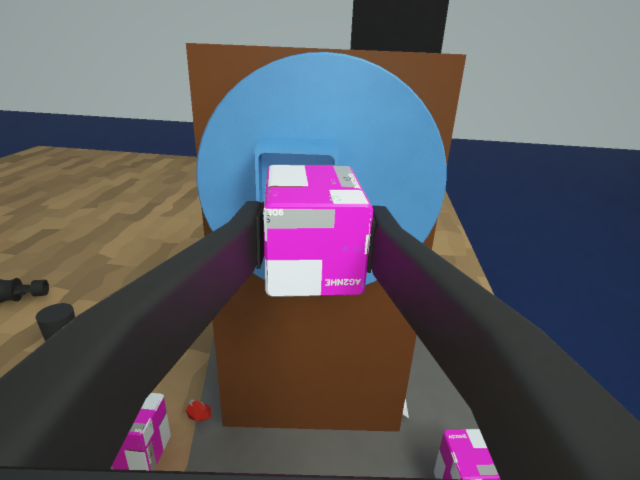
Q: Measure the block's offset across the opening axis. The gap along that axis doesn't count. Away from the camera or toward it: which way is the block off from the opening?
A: toward
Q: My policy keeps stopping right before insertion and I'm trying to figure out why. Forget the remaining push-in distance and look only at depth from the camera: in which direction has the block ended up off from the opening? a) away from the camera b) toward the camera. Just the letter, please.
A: b
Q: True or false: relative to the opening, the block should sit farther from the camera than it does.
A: True
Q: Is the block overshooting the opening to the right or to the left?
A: right
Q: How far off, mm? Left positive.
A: -6 mm
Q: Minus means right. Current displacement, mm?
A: -6 mm
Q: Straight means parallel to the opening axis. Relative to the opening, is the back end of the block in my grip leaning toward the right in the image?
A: Yes
